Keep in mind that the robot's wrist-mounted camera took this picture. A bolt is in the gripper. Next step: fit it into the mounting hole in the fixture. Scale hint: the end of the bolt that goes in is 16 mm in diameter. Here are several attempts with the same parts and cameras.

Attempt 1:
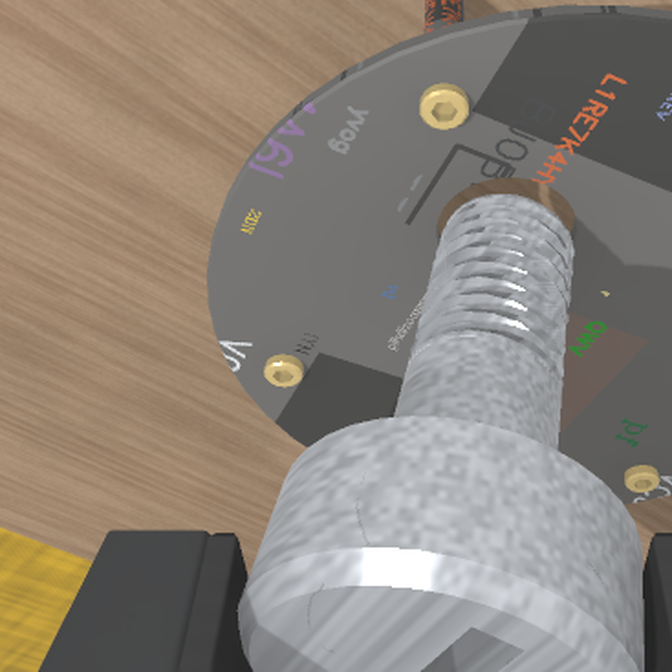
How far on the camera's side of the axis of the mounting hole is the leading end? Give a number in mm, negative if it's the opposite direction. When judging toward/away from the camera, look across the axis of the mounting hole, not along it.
-0.2
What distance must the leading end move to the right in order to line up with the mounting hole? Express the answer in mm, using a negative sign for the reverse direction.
0.0
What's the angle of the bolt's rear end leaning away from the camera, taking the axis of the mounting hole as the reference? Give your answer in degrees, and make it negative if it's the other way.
-5
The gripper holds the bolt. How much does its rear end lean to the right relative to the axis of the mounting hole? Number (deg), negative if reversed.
-9
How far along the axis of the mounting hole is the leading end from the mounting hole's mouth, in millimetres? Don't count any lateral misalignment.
1.9 mm

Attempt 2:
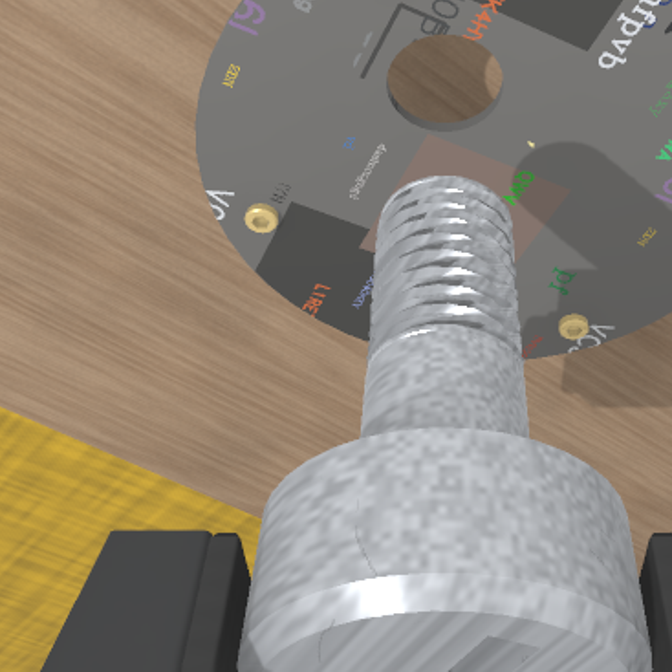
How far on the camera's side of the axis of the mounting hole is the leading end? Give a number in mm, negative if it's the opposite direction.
0.0
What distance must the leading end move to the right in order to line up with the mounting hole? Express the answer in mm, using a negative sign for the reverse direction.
0.0
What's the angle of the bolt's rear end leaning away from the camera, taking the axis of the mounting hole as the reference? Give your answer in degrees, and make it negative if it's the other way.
0
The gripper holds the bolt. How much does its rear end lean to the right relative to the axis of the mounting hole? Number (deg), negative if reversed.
0
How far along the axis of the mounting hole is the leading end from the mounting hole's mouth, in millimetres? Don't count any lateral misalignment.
29.4 mm

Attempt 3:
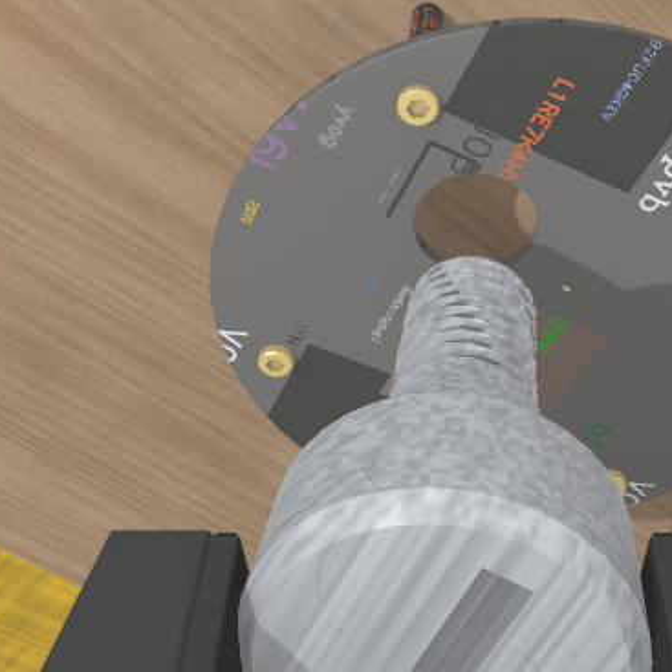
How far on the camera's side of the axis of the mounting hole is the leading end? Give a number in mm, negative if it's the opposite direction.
-3.1
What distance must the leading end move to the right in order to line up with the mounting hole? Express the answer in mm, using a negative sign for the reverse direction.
0.5
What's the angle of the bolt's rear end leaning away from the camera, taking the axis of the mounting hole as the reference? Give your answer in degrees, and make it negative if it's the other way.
-11
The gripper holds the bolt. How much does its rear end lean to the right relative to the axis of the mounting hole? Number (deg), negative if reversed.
-3
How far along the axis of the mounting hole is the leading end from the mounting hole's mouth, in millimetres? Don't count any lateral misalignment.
13.4 mm

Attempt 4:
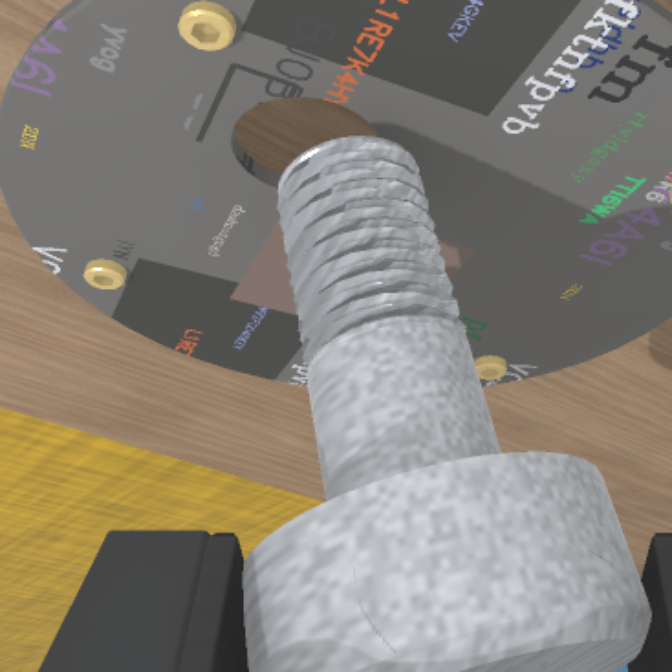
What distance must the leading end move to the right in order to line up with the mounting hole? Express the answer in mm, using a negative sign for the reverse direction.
-4.8
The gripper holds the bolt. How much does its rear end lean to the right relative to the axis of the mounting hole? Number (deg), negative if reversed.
14
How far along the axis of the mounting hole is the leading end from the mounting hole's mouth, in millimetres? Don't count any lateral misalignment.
4.0 mm

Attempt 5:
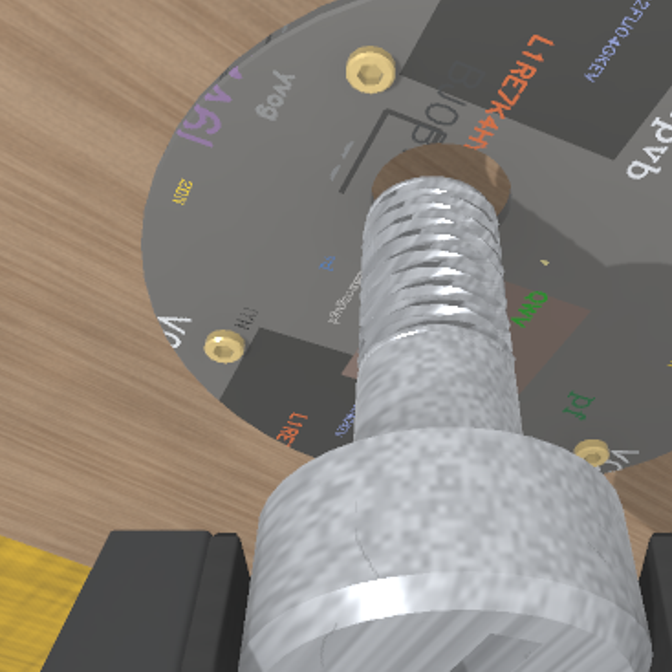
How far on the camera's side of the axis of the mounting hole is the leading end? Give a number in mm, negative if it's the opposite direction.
-1.3
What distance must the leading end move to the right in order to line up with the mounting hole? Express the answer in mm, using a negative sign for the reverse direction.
1.3
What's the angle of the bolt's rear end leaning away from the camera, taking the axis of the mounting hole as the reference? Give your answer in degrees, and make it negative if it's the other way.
0
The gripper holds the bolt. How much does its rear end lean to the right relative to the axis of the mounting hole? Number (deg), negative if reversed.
1
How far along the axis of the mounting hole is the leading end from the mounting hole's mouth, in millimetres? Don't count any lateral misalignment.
2.9 mm

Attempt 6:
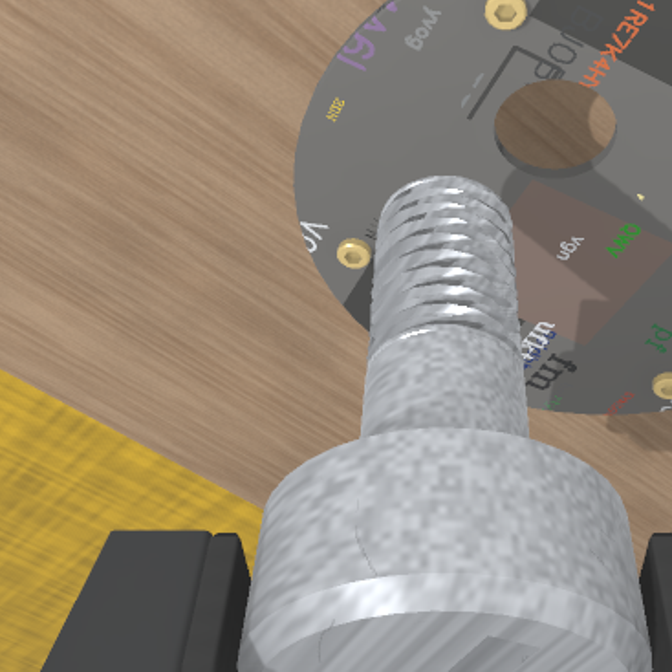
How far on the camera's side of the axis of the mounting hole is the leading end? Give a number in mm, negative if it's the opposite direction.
1.7
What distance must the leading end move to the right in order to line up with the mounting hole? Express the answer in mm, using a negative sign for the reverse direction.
13.2
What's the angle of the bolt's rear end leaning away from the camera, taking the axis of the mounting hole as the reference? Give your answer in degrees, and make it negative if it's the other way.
1
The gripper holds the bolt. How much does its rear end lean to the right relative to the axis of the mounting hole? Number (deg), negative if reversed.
5
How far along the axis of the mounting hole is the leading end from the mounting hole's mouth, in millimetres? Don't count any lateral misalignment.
22.3 mm

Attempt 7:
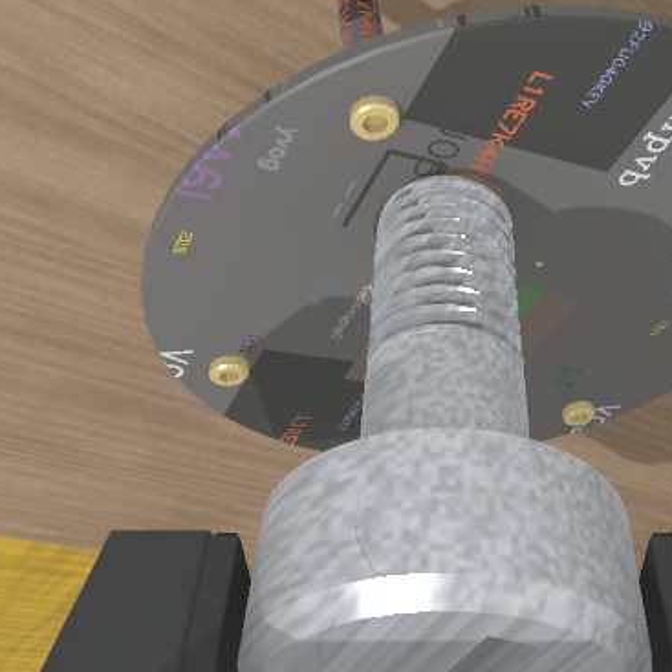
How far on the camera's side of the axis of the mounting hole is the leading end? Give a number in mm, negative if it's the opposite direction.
2.7
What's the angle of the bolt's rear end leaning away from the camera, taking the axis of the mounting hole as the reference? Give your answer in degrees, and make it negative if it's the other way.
-8
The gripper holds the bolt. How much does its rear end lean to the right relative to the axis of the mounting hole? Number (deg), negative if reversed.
-8
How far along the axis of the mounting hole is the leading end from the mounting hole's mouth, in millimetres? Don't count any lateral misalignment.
2.5 mm

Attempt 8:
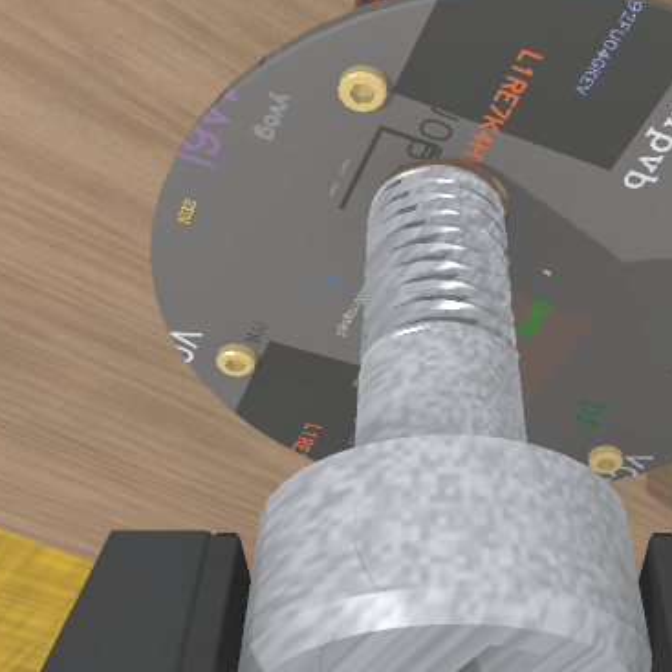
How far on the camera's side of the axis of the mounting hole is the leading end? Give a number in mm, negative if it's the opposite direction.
2.8
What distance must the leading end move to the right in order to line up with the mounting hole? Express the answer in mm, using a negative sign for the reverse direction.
0.6
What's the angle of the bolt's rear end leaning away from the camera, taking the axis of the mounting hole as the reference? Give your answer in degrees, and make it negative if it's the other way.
3
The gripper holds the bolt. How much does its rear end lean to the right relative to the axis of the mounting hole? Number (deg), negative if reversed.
1
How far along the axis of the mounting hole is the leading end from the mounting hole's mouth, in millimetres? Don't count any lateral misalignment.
2.9 mm
